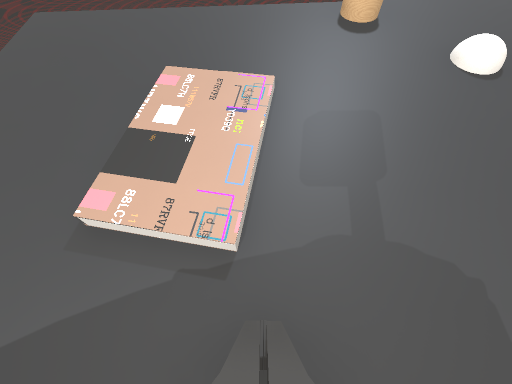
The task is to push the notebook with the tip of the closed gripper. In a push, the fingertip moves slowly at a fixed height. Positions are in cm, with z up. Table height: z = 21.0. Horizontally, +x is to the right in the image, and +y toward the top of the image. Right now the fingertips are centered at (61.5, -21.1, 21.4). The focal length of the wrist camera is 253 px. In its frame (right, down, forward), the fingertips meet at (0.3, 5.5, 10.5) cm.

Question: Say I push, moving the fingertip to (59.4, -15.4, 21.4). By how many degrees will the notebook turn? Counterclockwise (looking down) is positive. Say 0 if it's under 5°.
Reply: 0
